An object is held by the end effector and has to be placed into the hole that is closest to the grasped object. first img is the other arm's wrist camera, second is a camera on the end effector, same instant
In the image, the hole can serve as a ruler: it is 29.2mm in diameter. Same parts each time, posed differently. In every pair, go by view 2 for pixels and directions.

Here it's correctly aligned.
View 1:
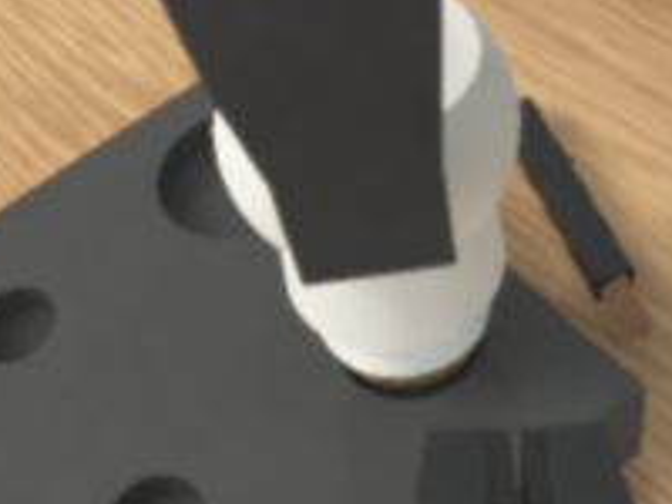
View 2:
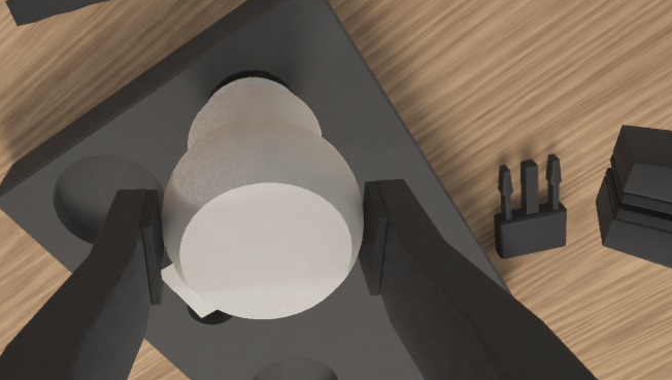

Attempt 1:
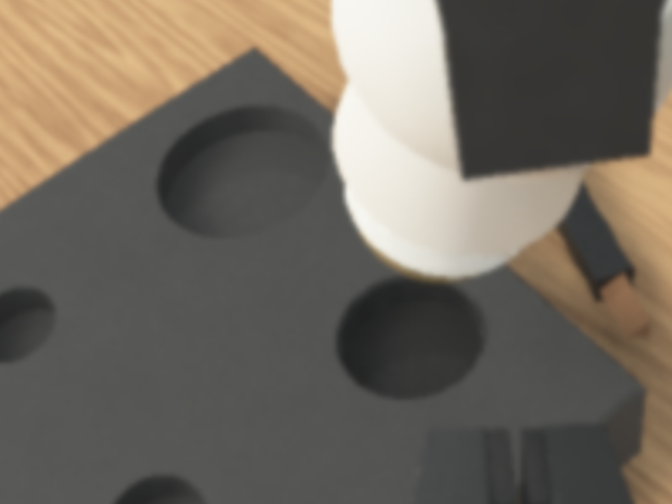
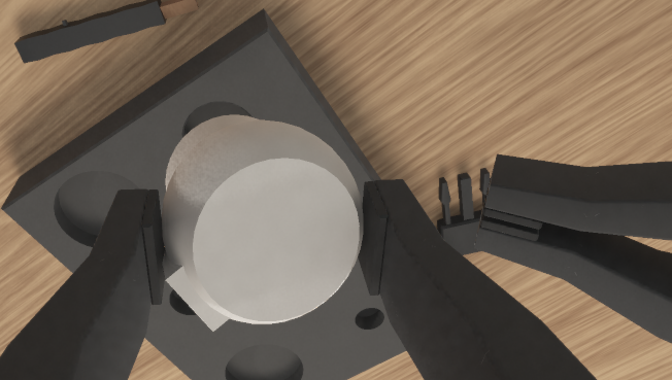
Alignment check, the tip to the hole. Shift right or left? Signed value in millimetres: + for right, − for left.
0.4
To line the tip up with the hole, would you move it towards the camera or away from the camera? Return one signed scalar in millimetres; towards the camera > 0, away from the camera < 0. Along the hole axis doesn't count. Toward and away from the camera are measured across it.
-8.5
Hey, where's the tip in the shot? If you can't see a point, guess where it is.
[218, 162]
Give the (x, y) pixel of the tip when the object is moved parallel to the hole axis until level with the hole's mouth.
[219, 116]
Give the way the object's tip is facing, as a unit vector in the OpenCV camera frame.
[-0.23, -0.22, 0.95]

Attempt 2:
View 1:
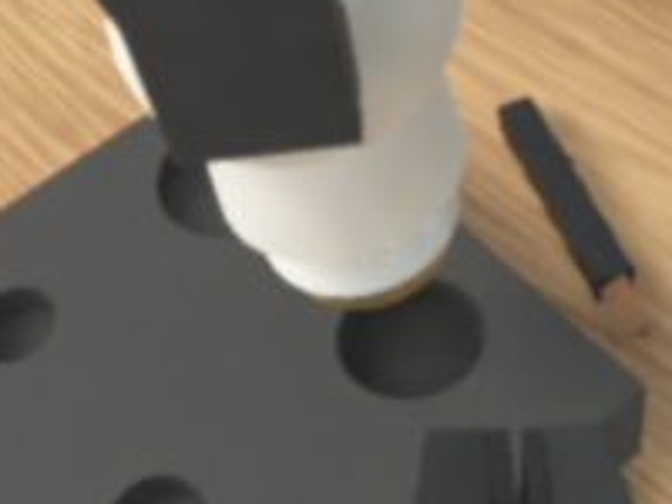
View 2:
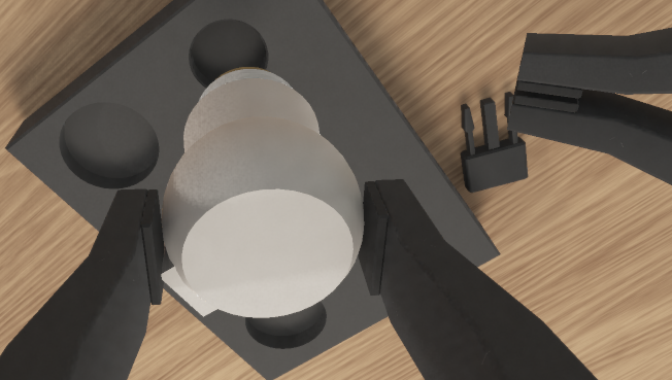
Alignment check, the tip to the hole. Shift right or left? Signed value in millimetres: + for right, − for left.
-5.6
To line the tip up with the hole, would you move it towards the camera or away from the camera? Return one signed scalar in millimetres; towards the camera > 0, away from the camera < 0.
3.2
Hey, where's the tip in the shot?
[246, 104]
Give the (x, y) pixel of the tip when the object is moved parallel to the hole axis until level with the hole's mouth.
[243, 65]
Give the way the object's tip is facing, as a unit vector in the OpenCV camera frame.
[-0.07, -0.53, 0.84]
